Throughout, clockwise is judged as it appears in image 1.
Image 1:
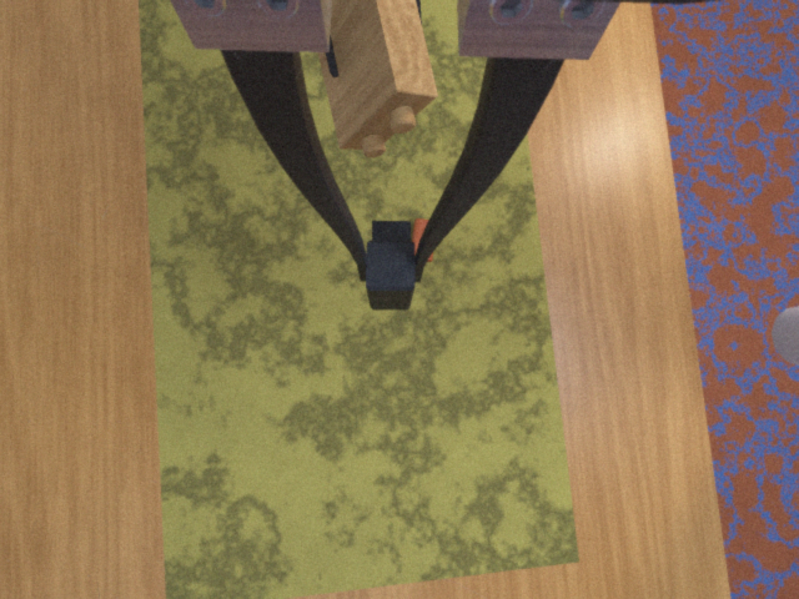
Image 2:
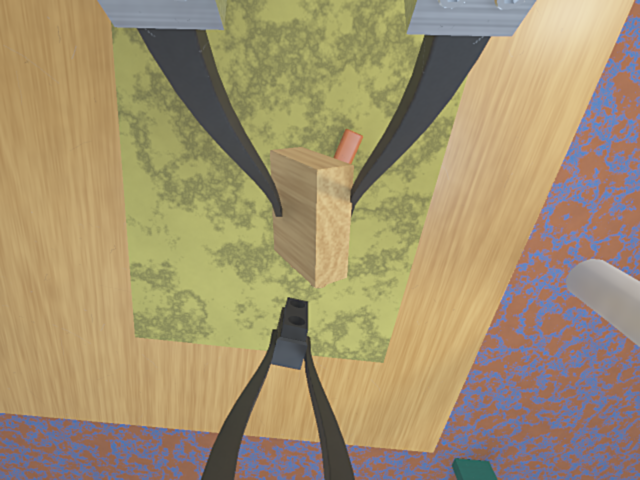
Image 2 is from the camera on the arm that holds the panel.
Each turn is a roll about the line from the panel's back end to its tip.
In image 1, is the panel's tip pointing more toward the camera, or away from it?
toward

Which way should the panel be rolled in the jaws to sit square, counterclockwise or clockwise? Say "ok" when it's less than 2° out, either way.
counterclockwise
